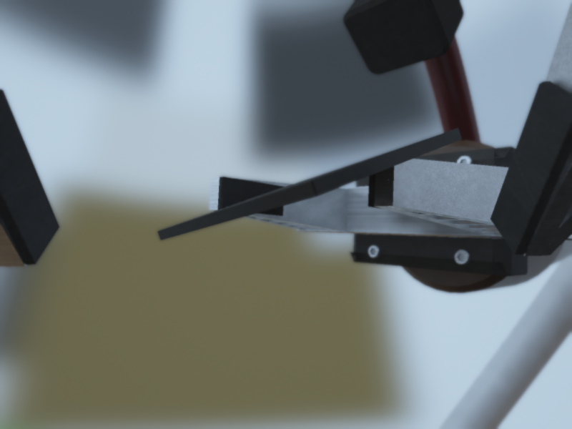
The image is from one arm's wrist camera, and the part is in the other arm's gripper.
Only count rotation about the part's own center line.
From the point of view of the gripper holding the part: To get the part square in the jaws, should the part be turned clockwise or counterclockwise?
counterclockwise

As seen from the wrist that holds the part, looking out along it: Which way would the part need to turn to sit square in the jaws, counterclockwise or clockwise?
counterclockwise

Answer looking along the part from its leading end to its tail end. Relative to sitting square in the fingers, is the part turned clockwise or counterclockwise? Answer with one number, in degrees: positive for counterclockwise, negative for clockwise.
+10
